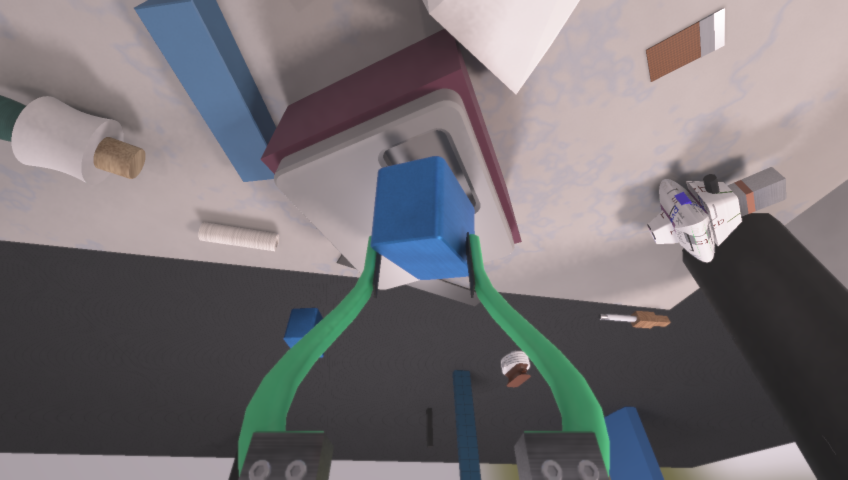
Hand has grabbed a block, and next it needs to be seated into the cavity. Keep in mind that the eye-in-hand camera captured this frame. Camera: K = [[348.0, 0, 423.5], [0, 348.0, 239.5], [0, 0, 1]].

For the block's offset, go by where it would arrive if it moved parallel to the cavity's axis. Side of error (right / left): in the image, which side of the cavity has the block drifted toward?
Left

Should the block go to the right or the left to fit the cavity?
It should go to the right.

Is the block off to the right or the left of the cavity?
It's off to the left.

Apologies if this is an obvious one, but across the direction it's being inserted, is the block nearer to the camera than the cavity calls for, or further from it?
nearer

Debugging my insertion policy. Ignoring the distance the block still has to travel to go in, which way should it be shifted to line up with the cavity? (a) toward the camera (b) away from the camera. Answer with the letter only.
b

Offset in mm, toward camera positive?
3.7 mm

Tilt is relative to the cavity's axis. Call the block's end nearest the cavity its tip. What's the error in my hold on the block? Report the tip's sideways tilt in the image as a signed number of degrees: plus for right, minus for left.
3.9°

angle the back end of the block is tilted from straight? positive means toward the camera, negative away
-19.7°

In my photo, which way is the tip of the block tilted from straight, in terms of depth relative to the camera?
Toward the camera

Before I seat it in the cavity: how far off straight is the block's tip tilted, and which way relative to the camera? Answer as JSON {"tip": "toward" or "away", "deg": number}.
{"tip": "toward", "deg": 19.7}

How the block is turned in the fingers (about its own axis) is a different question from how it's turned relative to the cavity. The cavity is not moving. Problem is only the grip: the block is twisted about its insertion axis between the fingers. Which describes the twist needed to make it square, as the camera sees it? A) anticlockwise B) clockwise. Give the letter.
B

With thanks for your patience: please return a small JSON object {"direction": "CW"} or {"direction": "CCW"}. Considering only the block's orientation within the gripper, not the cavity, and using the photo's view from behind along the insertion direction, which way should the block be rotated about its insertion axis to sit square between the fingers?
{"direction": "CW"}
